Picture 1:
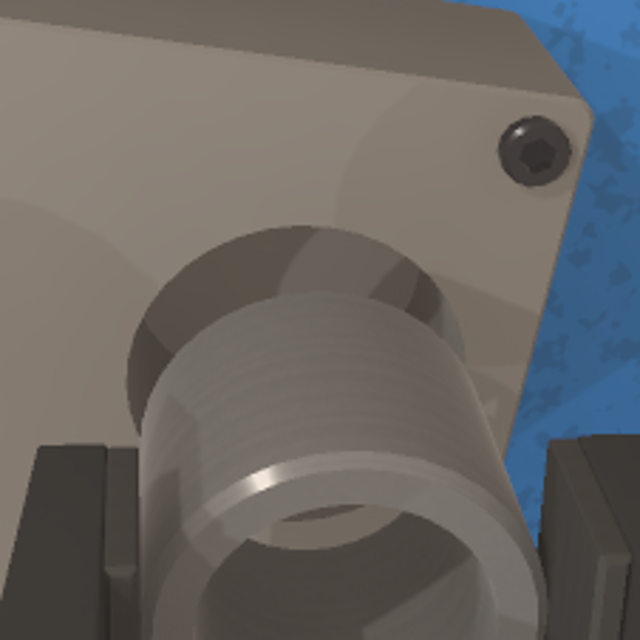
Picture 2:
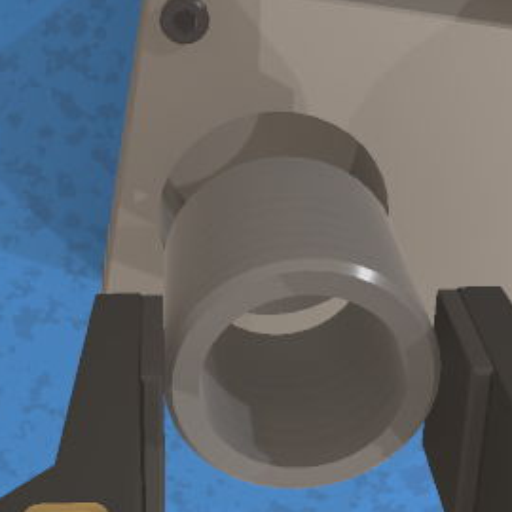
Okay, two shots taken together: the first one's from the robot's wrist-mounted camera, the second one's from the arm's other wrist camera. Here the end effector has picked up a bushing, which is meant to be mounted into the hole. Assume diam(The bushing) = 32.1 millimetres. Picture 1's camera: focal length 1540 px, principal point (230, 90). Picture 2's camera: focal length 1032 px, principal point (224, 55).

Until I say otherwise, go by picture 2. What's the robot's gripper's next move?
It's lined up and straight, so slide it straight in.
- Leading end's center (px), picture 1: (311, 443)
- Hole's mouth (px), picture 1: (296, 379)
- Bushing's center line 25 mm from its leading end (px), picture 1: (344, 624)
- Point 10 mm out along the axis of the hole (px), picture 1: (307, 434)
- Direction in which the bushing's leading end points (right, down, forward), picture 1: [-0.05, -0.35, 0.93]
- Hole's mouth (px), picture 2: (273, 217)
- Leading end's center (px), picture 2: (280, 261)
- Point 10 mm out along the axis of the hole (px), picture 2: (280, 253)
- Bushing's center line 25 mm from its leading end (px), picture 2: (302, 378)
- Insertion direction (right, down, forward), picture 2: [-0.05, -0.35, 0.93]
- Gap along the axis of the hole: 12 mm
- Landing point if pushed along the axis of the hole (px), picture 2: (272, 218)
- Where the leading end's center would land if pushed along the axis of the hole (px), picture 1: (299, 377)
